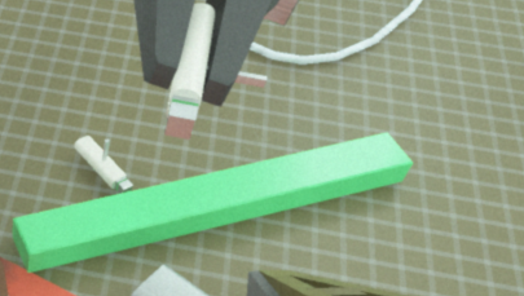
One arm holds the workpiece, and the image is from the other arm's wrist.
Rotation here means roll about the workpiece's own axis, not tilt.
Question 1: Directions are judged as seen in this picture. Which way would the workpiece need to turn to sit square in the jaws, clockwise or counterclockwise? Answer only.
clockwise
